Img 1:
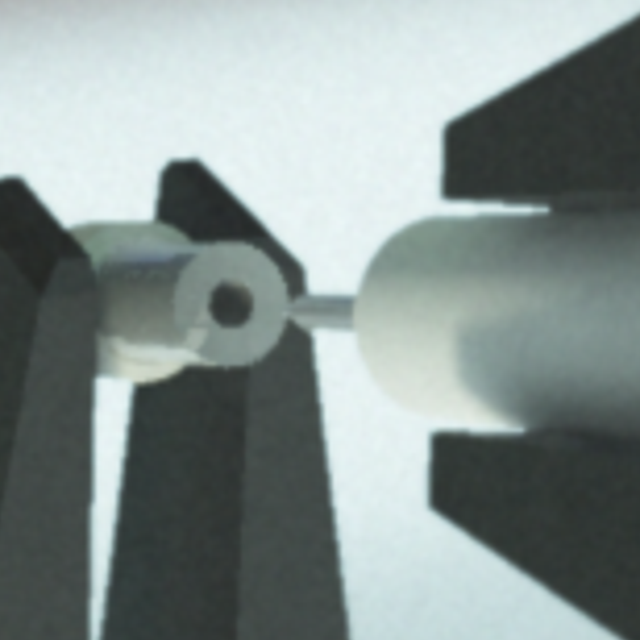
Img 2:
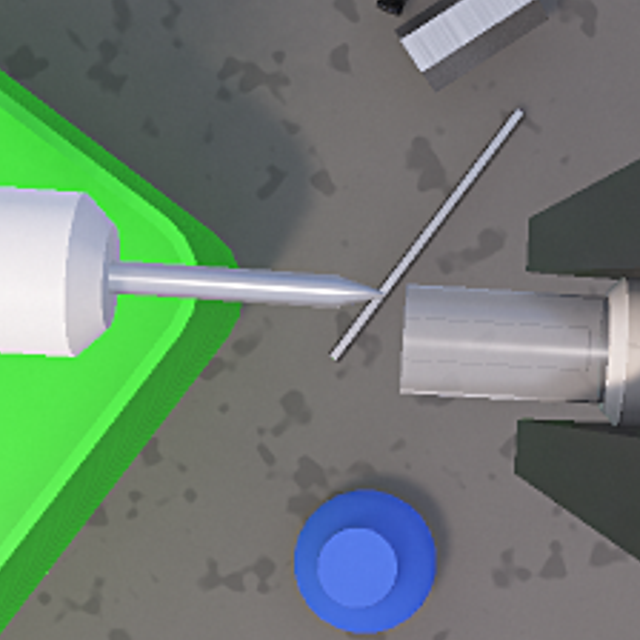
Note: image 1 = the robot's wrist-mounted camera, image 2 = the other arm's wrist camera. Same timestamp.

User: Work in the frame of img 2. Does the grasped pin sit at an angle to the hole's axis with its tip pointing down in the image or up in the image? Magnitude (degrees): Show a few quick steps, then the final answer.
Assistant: Tip at [384, 294]
20 mm back along its center line: [84, 274]
If it were straight, that would be at [84, 276]
The difference has a component of 1.4 px up in the image
At about 14.93 px/mm, that's 1.4 / 14.93 = 0.1 mm
Its rear end leans asin(0.1 / 20) = 0° that way
Answer: 0°
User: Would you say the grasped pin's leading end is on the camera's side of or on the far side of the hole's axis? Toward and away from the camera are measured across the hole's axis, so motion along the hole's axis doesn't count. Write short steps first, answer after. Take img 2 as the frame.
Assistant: Img 2: tip at [384, 294], hole at [403, 338]
Img 1: tip at [286, 310], hole at [231, 304]
Let g be the gap along the axis, d the offset away from img 2's camera, and s the offset downward in img 2
s ≈ -2.9 mm
In img 2 it looks 1.5 mm out along the axis: 1.0 g - 0.01 d = 1.5
In img 1 it looks 0.2 mm across the axis (down is positive): -0.99 d + 0.15 s = 0.2
Solving: g = 1.5 mm, d = -0.6 mm
Answer: Camera's side
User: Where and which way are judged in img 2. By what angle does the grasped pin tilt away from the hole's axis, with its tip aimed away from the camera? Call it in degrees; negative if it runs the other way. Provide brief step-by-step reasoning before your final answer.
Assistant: Tip at [384, 294]
20 mm back along its center line: [84, 274]
If it were straight, that would be at [84, 276]
The difference has a component of 0.1 px away from the camera
At about 2.7 px/mm, that's 0.1 / 2.7 = 0.0 mm
Its rear end leans asin(0.0 / 20) = 0° that way
Answer: 0
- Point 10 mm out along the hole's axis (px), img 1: [302, 307]
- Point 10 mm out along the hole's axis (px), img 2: [255, 329]
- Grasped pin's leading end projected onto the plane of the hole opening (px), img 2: [406, 296]
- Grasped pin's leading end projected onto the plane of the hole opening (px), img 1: [276, 309]
